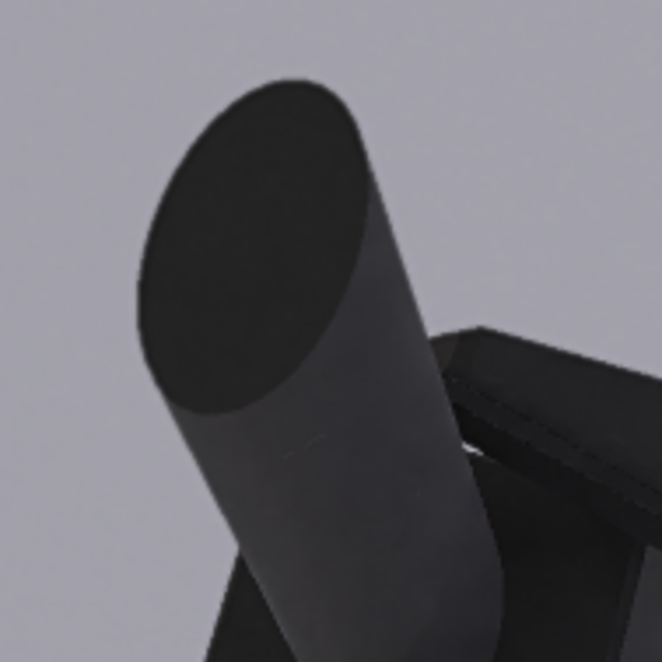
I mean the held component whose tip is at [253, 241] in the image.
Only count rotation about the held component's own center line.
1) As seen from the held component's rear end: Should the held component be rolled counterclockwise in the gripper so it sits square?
Yes

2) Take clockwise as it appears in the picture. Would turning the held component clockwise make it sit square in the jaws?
Yes
